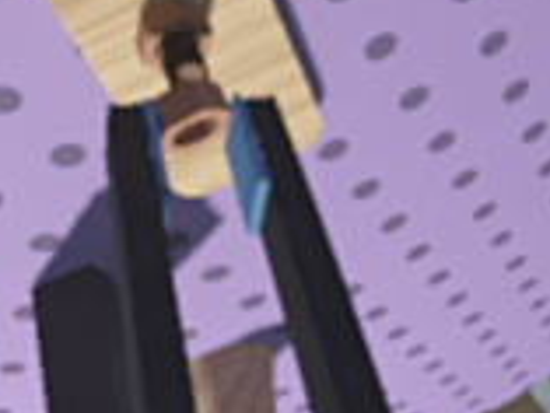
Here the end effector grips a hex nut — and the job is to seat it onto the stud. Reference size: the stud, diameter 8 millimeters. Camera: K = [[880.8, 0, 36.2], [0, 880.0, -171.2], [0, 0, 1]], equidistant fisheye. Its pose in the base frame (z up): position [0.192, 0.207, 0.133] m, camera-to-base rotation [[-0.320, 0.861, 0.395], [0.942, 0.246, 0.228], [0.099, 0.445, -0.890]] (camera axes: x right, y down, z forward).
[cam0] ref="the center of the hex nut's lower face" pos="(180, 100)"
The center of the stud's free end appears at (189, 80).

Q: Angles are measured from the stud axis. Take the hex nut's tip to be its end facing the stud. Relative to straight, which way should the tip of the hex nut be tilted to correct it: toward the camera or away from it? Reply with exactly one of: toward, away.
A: away

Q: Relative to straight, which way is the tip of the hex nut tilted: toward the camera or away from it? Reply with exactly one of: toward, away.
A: toward

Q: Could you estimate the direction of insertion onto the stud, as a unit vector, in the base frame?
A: [0.00, 0.00, -1.00]

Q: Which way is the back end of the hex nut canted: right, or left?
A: It's canted right.

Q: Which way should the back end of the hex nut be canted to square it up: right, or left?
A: It should be canted left.

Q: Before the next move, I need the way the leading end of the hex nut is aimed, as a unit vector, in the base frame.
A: [-0.16, -0.27, -0.95]
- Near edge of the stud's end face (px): (184, 66)
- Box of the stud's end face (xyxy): [168, 64, 210, 96]
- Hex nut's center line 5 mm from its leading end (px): (191, 124)
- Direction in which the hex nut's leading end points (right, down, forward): [-0.30, -0.63, 0.72]
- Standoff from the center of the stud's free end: 4 mm
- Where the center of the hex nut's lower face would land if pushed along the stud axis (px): (175, 87)
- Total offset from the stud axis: 3 mm
